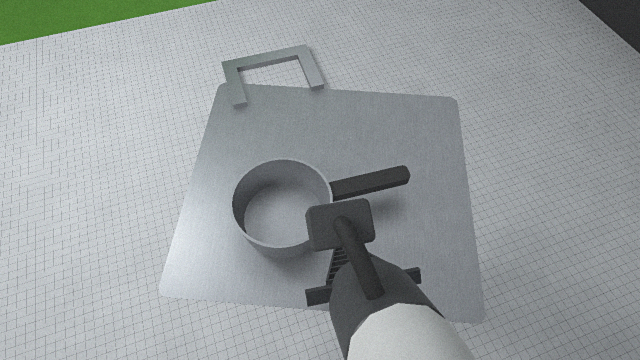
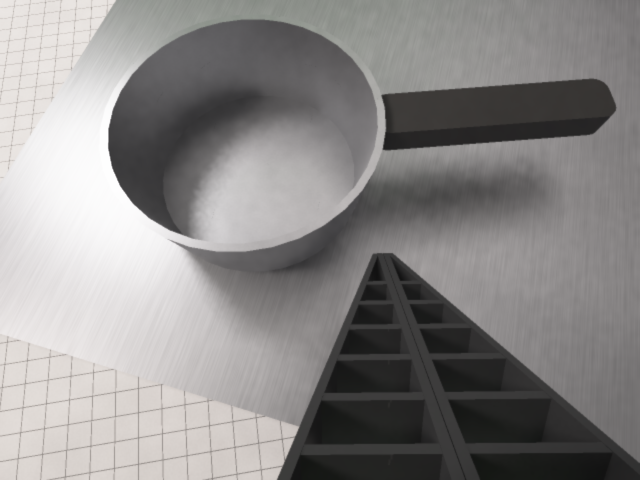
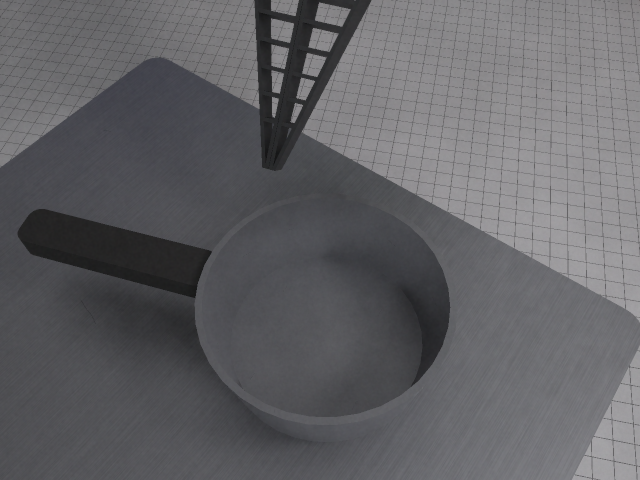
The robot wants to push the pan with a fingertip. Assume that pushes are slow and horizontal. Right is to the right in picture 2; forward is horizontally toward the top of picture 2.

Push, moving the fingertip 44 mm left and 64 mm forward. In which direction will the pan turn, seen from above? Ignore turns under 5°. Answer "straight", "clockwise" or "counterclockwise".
straight
